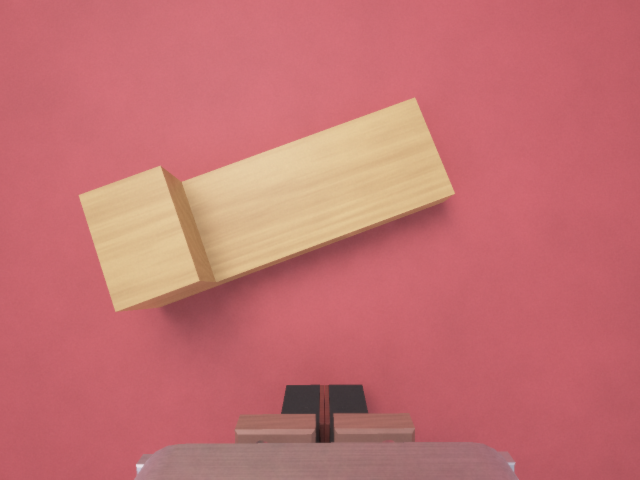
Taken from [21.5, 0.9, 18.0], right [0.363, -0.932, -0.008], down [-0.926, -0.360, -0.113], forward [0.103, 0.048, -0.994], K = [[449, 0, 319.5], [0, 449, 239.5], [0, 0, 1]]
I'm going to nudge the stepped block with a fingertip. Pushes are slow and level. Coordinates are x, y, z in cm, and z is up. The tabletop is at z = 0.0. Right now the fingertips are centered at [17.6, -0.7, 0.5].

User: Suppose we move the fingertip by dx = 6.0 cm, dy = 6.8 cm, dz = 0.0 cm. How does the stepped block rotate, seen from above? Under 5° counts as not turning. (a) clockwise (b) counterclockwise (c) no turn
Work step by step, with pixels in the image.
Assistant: The push goes from [324, 403] to [220, 192].
In the image, it goes mostly up.
The center of mass is at [254, 212]. Projected to the push's height, it's at [257, 215].
The push's line passes left of the center of mass.
Pushing up, left of the center of mass, turns it clockwise.
Answer: a

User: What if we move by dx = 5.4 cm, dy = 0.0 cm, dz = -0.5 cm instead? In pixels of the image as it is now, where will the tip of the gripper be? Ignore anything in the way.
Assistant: [373, 270]

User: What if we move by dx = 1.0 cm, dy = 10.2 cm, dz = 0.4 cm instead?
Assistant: [83, 278]
